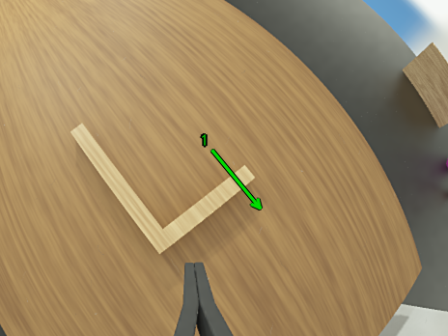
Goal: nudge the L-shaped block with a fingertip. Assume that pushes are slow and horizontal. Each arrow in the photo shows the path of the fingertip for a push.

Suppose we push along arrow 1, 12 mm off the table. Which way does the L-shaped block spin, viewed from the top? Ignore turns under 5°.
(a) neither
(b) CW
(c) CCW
b
